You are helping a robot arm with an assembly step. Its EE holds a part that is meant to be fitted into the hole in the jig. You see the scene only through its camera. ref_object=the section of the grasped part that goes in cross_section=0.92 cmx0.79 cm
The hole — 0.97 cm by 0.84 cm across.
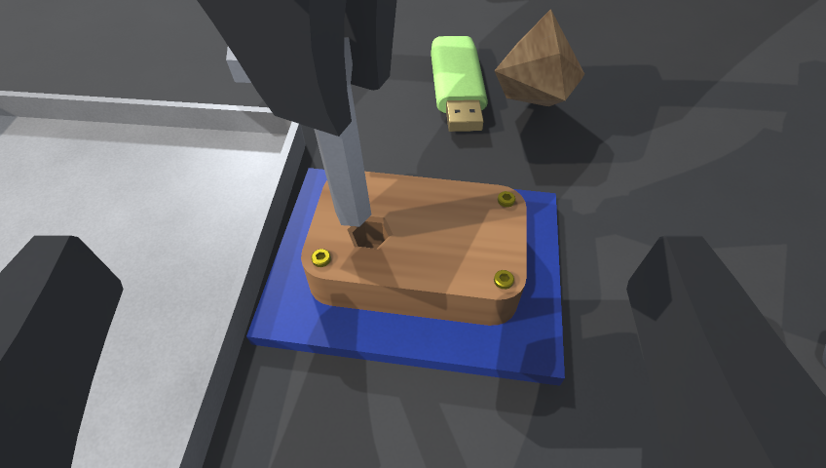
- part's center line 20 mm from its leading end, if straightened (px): x=345, y=155
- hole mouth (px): x=370, y=232
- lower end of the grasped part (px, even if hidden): x=353, y=214
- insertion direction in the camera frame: [0.00, 0.61, 0.80]

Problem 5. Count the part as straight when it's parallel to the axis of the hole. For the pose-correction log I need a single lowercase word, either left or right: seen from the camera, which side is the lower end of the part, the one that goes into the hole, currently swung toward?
right

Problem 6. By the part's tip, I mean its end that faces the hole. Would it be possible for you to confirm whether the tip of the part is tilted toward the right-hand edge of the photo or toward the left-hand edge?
It is tilted toward the right-hand edge.

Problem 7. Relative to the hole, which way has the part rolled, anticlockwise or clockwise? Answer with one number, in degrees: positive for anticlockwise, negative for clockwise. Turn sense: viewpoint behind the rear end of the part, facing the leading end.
1

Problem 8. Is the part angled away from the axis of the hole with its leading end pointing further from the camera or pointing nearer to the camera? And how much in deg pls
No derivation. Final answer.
further, 1°

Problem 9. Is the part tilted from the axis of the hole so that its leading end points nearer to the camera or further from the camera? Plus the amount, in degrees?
further, 1°
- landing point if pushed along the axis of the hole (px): x=356, y=231

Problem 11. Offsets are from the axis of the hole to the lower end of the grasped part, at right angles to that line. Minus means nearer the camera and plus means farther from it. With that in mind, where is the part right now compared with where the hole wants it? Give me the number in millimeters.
+0.7 mm
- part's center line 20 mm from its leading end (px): x=341, y=157
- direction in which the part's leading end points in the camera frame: [0.03, 0.58, 0.81]
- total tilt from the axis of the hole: 3°
